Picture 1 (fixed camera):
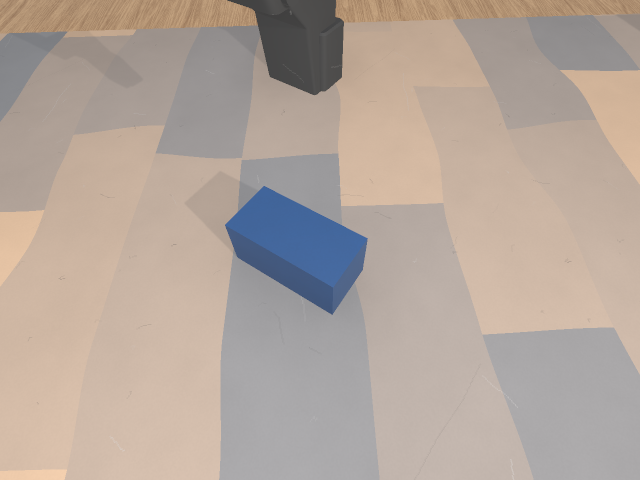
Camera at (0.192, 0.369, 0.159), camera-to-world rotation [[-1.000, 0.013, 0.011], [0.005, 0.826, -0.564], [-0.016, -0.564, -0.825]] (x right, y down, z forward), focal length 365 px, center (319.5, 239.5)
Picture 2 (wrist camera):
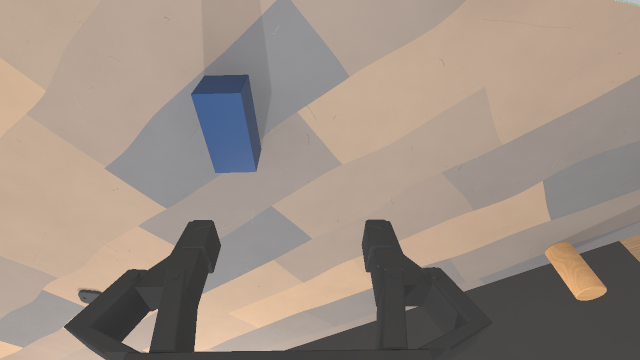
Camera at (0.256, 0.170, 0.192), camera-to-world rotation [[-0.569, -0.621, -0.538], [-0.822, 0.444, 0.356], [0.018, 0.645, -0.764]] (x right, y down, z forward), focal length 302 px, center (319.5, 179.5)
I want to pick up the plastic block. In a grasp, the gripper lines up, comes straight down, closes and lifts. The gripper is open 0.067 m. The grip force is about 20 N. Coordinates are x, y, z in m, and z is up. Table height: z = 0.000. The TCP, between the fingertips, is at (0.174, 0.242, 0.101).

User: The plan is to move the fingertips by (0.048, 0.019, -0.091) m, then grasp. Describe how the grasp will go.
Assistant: It's held firmly, and lifts cleanly.

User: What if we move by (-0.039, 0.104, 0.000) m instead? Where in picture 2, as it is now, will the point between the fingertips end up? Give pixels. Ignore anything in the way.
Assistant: (203, 325)

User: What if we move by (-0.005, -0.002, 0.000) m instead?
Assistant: (302, 237)
